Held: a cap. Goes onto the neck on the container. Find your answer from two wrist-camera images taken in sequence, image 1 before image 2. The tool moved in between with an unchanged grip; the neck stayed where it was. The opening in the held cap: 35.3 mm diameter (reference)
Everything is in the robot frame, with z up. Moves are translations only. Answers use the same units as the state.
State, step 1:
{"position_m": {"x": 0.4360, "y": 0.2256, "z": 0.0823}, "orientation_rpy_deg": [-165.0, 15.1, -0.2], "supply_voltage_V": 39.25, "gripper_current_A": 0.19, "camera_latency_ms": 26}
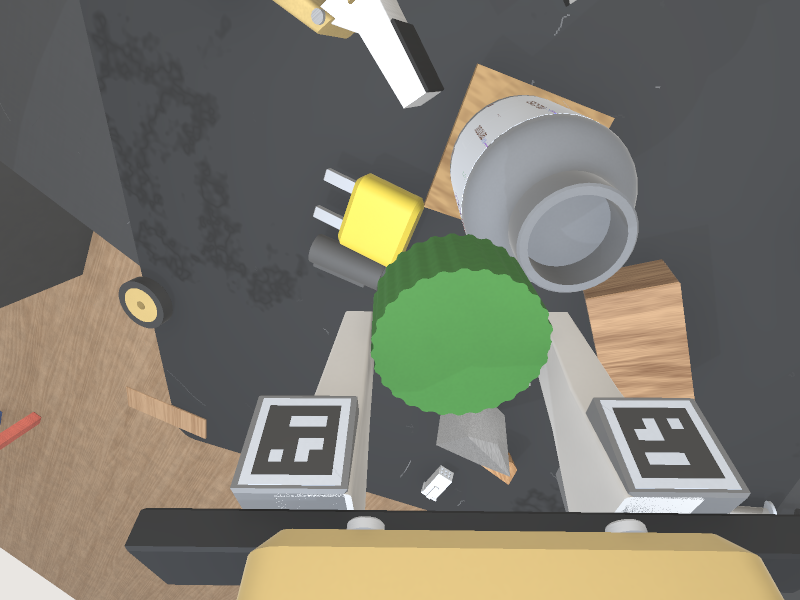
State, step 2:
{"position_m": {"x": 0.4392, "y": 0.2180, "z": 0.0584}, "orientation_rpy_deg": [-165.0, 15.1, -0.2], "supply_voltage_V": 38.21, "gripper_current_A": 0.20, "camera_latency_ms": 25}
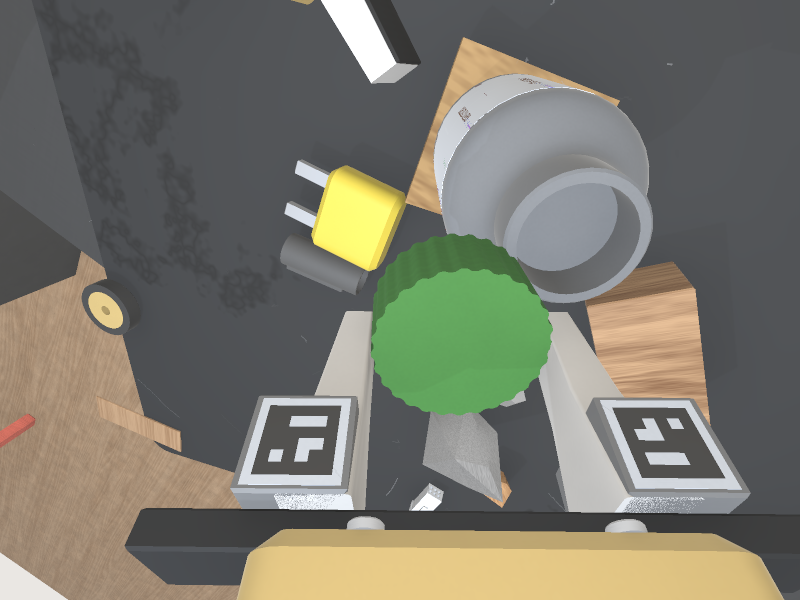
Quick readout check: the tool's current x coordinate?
0.4392
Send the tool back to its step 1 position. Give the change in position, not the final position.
{"x": -0.0032, "y": 0.0076, "z": 0.0239}
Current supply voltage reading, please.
38.21 V
